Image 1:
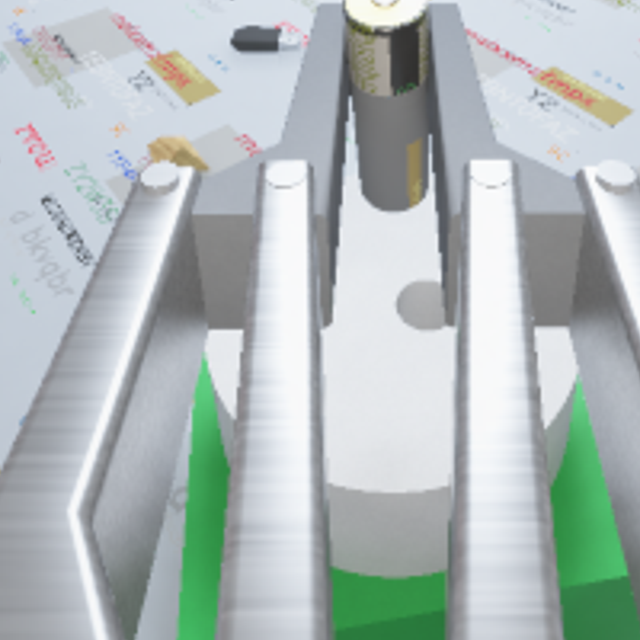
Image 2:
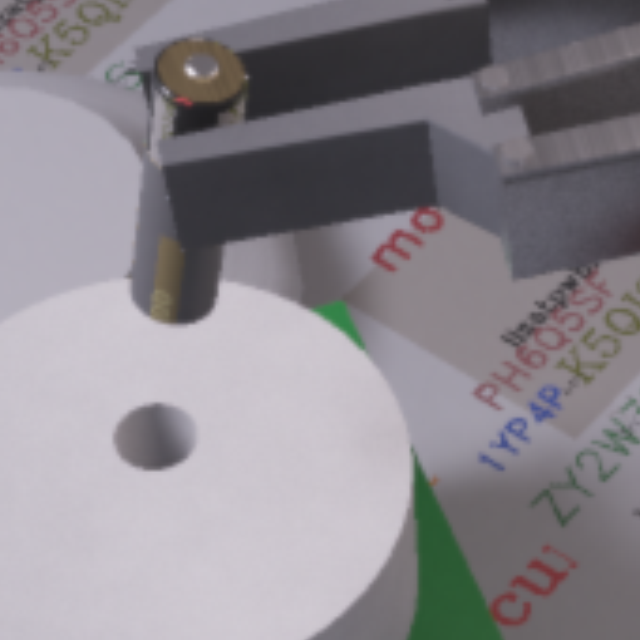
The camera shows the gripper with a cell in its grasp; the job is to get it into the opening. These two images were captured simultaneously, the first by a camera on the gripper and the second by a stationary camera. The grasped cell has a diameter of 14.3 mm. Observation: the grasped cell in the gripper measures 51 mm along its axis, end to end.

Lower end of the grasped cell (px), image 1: (394, 184)
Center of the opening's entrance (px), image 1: (426, 304)
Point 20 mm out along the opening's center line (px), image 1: (427, 245)
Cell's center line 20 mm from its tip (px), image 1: (391, 119)
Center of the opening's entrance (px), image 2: (155, 436)
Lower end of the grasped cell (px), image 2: (173, 293)
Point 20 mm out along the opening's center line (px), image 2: (143, 362)
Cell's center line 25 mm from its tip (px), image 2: (186, 186)
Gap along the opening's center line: 44 mm
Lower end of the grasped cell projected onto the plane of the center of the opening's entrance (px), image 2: (198, 463)
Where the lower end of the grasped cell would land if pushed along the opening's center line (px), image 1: (395, 327)
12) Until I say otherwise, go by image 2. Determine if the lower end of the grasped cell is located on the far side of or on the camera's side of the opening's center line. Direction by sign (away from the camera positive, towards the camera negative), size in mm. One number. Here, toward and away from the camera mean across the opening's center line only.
-7
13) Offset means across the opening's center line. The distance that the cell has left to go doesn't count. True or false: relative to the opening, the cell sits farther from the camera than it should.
False
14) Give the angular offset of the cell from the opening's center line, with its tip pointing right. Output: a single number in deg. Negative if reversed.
-10.4
